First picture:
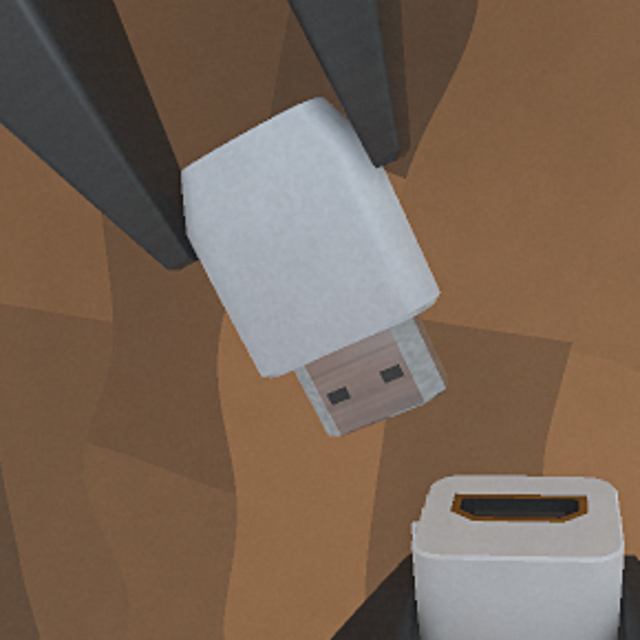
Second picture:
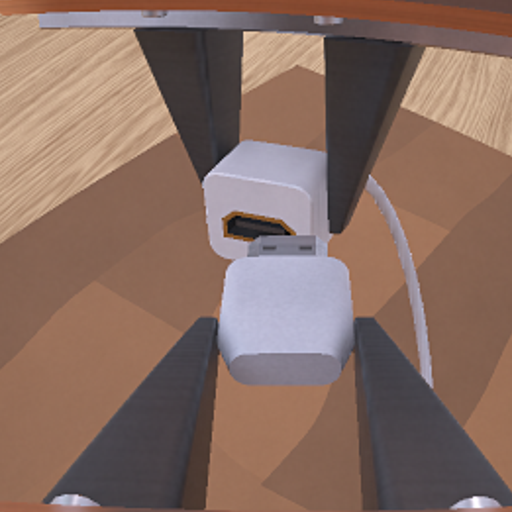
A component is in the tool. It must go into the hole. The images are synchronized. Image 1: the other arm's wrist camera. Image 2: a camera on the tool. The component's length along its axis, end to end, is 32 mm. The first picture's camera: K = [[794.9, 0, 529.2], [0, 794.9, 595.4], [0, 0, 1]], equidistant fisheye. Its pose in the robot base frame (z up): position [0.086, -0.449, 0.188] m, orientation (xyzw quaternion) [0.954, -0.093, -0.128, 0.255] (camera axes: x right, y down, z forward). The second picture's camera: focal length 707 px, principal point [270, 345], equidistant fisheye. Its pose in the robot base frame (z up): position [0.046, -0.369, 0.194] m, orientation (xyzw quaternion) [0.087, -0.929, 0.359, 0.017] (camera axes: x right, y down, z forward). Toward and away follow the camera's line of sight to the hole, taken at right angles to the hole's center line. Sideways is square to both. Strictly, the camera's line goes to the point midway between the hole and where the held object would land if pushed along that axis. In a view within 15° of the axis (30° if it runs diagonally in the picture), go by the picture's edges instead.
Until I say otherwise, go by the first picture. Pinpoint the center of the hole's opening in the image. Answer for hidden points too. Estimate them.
[519, 507]

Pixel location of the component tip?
[387, 412]

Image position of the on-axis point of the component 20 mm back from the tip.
[302, 242]

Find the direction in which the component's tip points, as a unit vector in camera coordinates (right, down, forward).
[0.37, 0.77, 0.52]

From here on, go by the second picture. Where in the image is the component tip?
[287, 245]

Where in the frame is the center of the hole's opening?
[258, 229]

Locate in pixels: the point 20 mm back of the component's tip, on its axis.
[286, 315]

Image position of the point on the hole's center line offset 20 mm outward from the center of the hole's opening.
[215, 284]

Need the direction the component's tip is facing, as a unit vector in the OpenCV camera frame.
[0.03, -0.66, 0.75]

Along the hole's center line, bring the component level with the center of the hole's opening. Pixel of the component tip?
[318, 202]

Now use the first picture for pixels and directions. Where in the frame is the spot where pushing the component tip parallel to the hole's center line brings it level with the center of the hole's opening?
[398, 544]

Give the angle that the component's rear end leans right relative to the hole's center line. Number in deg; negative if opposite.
-21

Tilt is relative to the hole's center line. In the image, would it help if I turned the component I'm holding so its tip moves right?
No

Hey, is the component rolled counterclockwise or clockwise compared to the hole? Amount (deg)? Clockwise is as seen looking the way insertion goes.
0°

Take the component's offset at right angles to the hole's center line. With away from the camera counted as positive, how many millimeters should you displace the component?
7.6 mm

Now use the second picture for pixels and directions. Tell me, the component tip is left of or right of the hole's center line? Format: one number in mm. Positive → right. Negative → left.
6.4

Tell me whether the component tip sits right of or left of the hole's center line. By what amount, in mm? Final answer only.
6.4 mm right
